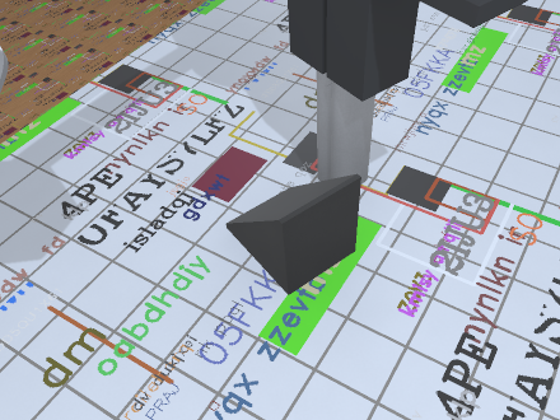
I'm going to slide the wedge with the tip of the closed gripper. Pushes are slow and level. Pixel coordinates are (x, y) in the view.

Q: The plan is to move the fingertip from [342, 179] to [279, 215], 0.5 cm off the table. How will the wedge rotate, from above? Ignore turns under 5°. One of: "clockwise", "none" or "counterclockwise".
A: counterclockwise
